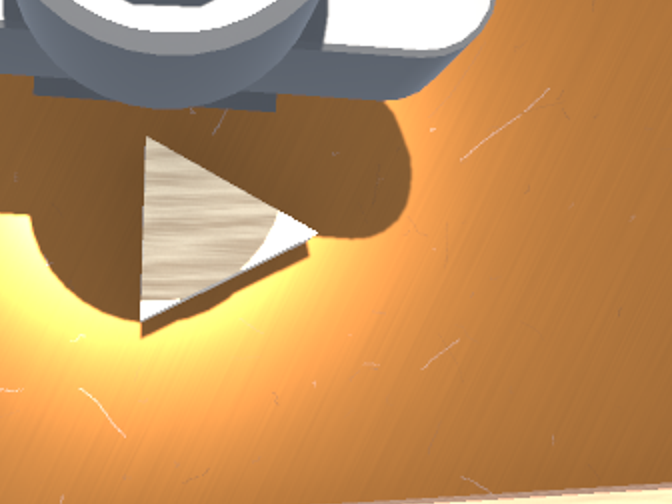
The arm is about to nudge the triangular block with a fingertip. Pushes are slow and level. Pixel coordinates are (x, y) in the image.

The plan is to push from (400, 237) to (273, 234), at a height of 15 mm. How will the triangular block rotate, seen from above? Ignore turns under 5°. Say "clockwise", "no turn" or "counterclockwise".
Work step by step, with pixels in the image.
In the image, it goes mostly left.
The center of mass is at (199, 233).
The push's line passes through the center of mass.
Pushing left, through the center of mass, slides it with almost no turn.
Answer: no turn
